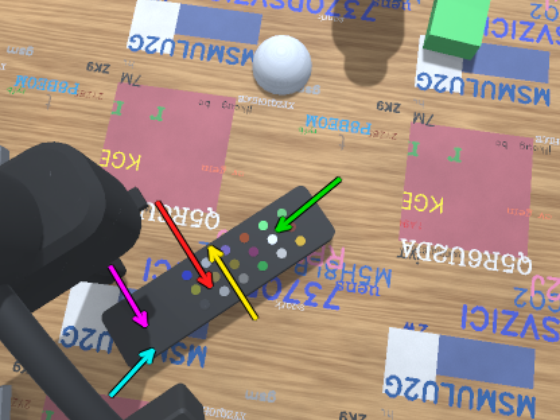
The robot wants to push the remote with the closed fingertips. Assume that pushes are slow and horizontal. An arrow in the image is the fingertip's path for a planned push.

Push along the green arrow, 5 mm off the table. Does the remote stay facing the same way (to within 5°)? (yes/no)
yes
